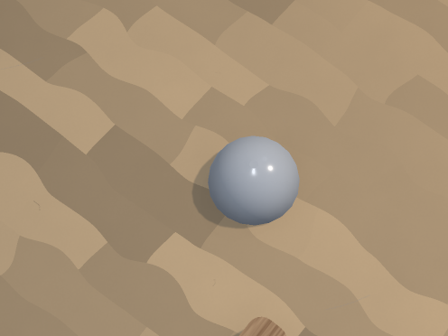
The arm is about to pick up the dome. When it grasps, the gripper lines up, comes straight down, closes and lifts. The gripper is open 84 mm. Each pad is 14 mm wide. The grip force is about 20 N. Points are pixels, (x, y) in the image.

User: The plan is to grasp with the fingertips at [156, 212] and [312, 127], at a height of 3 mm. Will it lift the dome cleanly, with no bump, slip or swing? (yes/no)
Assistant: yes
